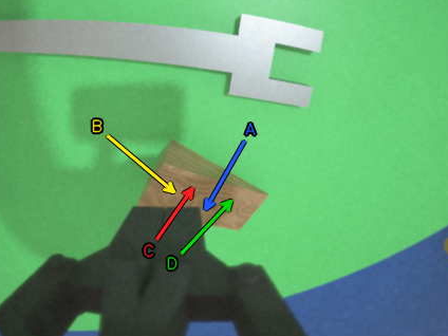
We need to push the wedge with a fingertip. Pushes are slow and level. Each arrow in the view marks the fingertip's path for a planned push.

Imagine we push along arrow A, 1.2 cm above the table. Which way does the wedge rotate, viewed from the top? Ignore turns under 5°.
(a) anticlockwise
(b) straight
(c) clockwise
c
